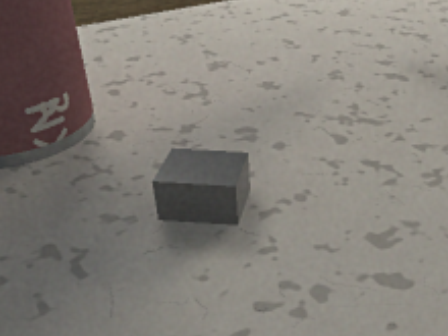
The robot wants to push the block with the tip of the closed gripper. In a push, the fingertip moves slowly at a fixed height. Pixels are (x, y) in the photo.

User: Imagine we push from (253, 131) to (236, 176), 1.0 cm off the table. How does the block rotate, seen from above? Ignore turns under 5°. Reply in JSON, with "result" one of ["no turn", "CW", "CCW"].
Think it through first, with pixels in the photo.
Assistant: In the photo, it goes mostly down.
The center of mass is at (204, 185). Projected to the push's height, it's at (203, 178).
The push's line passes right of the center of mass.
Pushing down, right of the center of mass, turns it clockwise.
Answer: {"result": "CW"}
